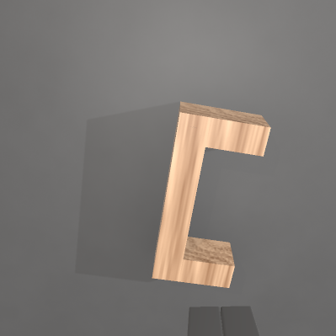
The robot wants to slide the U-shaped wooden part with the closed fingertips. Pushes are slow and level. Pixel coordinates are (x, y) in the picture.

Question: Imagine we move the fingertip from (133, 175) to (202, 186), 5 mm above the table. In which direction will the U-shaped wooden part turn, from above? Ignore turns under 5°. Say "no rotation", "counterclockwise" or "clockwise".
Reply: clockwise
